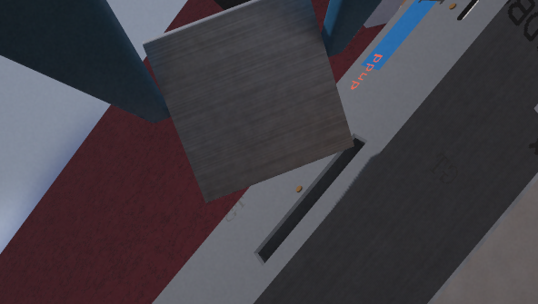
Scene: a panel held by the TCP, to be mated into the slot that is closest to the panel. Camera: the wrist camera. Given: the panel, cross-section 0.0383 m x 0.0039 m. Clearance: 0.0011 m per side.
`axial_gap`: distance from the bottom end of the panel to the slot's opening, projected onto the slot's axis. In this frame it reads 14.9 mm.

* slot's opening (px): [309, 198]
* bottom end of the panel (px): [278, 171]
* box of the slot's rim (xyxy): [256, 136, 364, 262]
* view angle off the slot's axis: 57.8 deg
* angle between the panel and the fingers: 57.3 deg
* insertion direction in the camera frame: [0.73, 0.61, 0.32]
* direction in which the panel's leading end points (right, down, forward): [0.33, 0.90, 0.29]
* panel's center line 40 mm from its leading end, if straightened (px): [153, 68]
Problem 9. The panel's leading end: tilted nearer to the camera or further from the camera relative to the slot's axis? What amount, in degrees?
further, 1.1 deg
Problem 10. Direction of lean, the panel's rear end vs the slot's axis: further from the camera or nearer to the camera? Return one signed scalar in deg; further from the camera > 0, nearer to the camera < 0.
-1.1
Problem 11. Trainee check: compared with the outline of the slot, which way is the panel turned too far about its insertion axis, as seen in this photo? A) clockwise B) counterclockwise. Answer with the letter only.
A
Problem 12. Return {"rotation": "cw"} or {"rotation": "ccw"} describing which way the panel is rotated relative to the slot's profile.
{"rotation": "cw"}
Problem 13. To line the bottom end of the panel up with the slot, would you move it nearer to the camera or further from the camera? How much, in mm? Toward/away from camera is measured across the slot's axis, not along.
further, 6 mm
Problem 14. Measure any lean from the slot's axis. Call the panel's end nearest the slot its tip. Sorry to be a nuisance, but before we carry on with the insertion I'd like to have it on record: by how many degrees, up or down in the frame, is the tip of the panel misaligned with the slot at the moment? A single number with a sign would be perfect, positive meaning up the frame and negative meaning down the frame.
-28.2°
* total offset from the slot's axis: 6 mm
